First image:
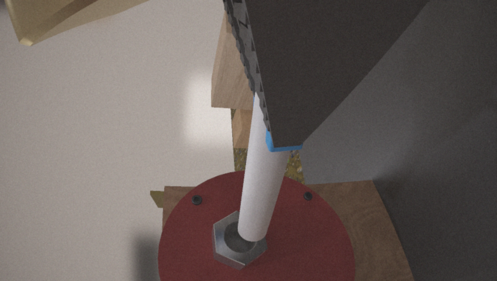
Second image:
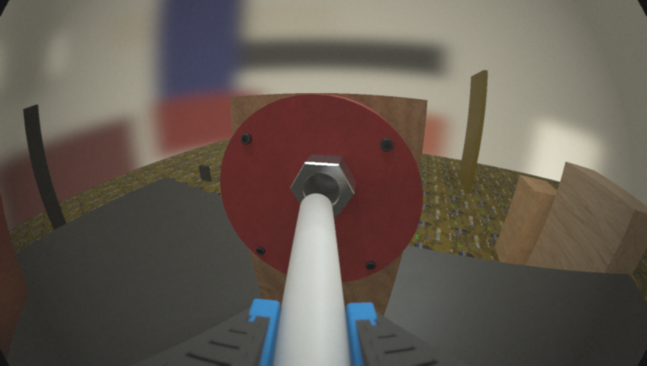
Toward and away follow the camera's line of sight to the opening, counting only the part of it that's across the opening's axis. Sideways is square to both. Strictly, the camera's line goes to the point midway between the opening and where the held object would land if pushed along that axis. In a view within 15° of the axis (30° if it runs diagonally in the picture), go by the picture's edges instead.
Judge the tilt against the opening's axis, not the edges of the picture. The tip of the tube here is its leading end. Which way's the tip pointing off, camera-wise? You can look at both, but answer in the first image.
Toward the camera.
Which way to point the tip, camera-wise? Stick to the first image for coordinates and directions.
Away from the camera.
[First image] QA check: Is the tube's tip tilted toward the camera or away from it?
The tip is tilted 6° toward the camera.
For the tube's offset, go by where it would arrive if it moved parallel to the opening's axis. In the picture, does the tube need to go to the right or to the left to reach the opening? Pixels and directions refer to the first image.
It needs to go to the left.
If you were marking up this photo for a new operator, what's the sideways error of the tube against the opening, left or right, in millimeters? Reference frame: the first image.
Right, 3.0 mm
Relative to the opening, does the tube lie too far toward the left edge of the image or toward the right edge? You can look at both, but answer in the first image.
It lies too far toward the right edge.
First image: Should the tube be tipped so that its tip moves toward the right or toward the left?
Its tip should move toward the left.
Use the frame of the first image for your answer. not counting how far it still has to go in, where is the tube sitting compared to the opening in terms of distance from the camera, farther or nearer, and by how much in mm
farther, 2.0 mm
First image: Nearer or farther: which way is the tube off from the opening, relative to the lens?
Farther
